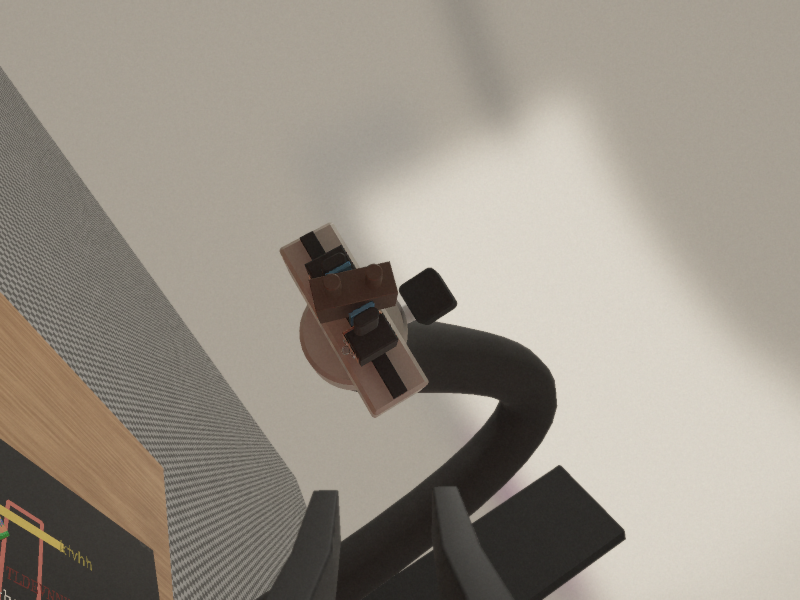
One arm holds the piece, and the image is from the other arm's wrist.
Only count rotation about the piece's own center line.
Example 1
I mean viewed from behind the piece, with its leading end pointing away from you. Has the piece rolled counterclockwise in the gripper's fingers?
yes
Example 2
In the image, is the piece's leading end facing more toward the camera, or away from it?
toward
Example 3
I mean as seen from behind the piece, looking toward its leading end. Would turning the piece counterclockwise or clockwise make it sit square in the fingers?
clockwise
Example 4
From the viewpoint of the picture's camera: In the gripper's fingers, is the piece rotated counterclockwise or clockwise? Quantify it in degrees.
16° clockwise
